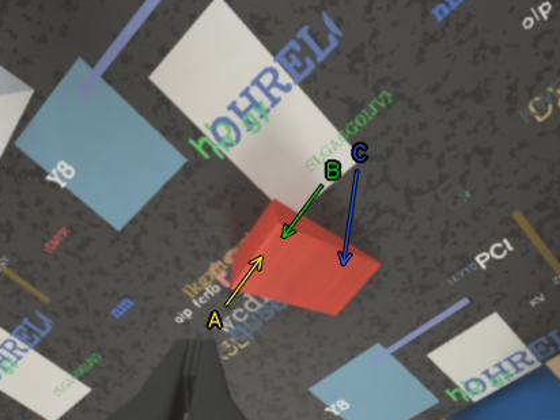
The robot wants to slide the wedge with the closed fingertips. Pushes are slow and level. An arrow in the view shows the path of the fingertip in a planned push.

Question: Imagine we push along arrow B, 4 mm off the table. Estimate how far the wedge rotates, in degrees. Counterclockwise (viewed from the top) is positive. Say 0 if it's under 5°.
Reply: 34
